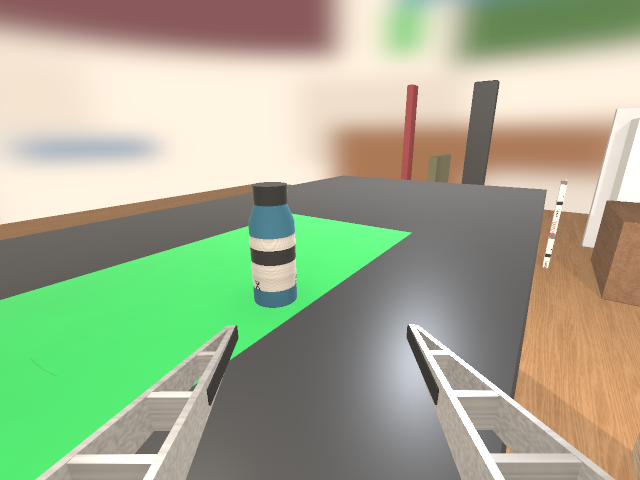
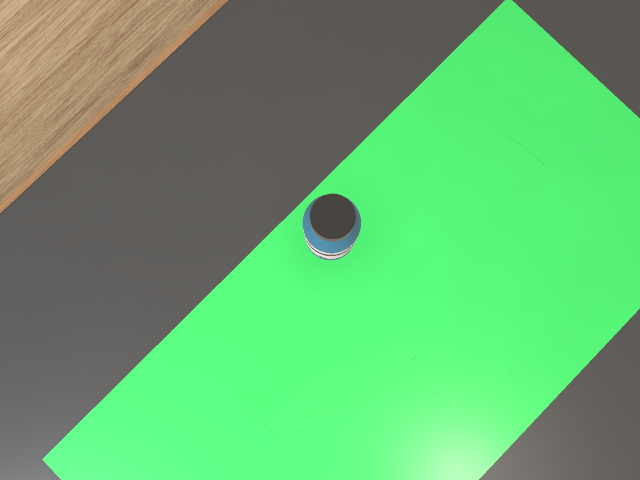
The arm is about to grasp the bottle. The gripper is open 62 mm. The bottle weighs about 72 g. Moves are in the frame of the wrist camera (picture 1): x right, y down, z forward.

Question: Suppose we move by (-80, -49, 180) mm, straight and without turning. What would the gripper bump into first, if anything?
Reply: The bottle

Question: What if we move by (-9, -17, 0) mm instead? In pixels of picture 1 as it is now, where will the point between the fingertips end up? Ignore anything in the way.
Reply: (297, 285)

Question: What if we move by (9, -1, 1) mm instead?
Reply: (346, 328)
